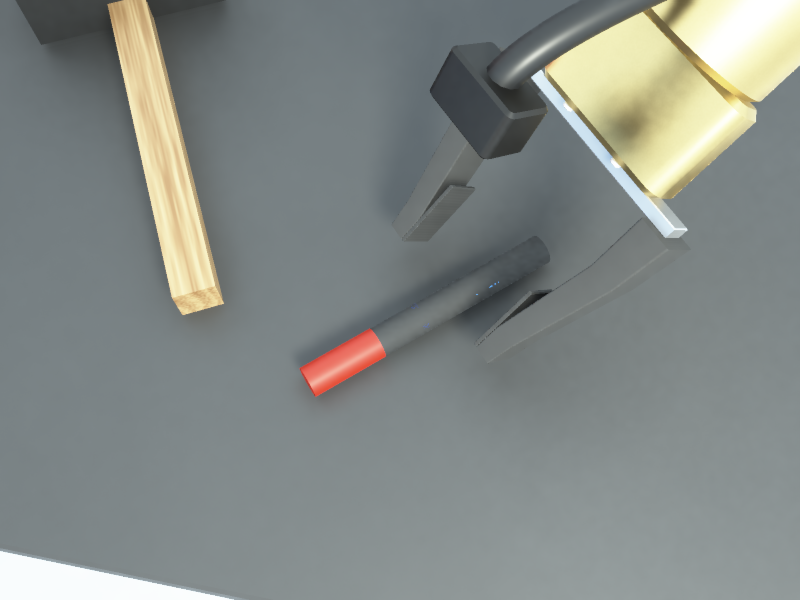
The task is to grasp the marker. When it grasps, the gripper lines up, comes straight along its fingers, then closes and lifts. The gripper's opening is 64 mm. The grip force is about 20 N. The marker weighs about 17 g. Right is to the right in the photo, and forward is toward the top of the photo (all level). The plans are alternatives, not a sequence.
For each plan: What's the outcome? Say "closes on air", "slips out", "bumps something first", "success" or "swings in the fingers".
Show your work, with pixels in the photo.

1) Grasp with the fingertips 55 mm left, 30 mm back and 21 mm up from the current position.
Open fingertips: (299, 278) and (368, 386)
Their height above the table: 41 mm
Way in: clear.
Between the pads: nothing. They close 25 mm short of it.
Answer: closes on air

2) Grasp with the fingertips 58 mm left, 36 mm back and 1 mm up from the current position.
Open fingertips: (298, 306) and (365, 412)
Their height above the table: 22 mm
Way in: clear.
The fingers overlap it by 2 mm from their tips.
They meet a corner or a slope.
That's too steep for friction to hold.
Answer: slips out

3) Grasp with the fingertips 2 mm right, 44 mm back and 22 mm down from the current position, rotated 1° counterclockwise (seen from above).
Open fingertips: (419, 337) and (490, 440)
Their height above the table: -1 mm
Way in: a finger hits the marker at (466, 285).
Answer: bumps something first

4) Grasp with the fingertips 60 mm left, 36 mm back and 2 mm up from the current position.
Open fingertips: (294, 306) and (360, 412)
Their height above the table: 22 mm
Way in: clear.
The fingers overlap it by 2 mm from their tips.
They meet a corner or a slope.
That's too steep for friction to hold.
Answer: slips out

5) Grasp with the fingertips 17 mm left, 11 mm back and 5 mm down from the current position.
Open fingertips: (383, 266) and (451, 366)
Their height above the table: 15 mm
Way in: clear.
The fingers overlap it by 12 mm from their tips.
Width at the pads: 15 mm
Once gripped, the pads press on it about 5° from head-on.
Weight: about 17 g
Center of mass: (427, 314)
The pads can hold that.
Answer: success

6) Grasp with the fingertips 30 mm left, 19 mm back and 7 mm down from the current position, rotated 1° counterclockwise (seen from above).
Open fingertips: (355, 281) and (423, 382)
Their height above the table: 14 mm
Way in: clear.
The fingers overlap it by 14 mm from their tips.
Width at the pads: 15 mm
Once gripped, the pads press on it head-on.
Weight: about 17 g
Center of mass: (427, 314)
The pads can hold that.
Answer: success
